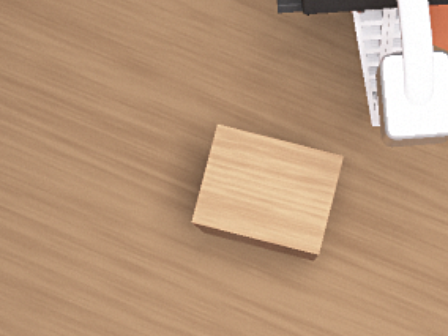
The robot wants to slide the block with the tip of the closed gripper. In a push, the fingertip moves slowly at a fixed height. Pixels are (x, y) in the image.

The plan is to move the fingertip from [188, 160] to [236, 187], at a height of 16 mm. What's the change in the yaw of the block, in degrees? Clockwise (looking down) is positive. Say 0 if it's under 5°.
0
